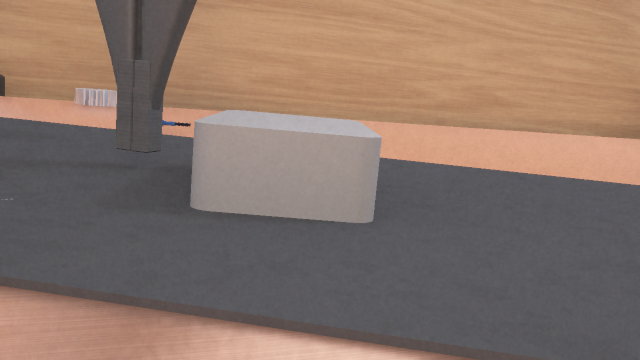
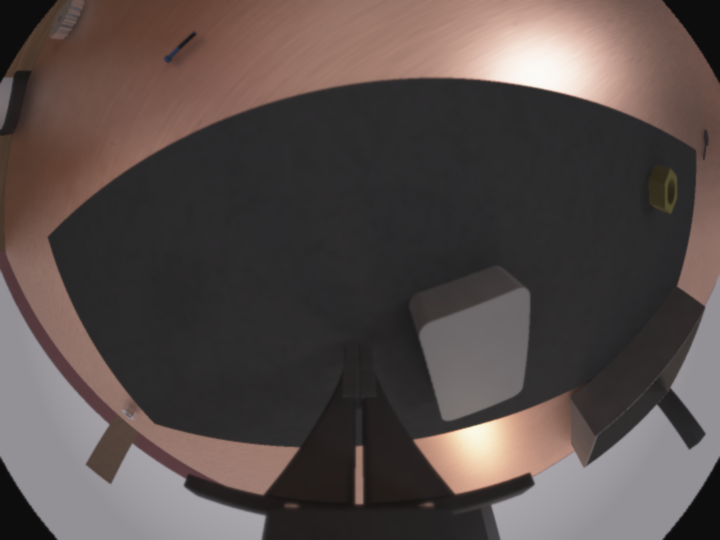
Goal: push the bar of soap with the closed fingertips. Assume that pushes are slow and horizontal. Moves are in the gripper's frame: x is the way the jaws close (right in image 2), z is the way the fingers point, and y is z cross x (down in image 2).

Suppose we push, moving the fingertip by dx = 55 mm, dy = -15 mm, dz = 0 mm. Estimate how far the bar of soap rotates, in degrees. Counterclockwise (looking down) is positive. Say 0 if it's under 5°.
-29

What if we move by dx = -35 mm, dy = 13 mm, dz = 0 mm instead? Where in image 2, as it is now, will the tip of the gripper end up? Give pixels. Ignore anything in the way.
(296, 365)

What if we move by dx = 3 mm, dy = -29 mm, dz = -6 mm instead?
(364, 310)
